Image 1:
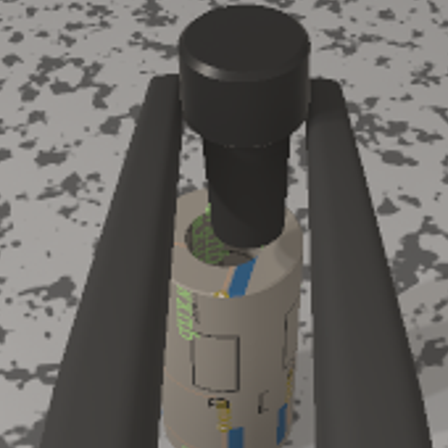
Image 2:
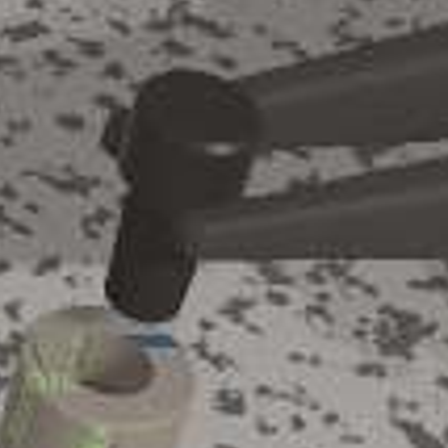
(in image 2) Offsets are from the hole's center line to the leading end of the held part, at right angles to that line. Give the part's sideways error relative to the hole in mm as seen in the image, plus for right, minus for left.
+2.1 mm
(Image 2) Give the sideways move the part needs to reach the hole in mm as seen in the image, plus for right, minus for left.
-2.1 mm
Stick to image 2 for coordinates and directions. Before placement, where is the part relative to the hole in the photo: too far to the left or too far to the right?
It's too far to the right.
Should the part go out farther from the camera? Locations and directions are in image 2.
No
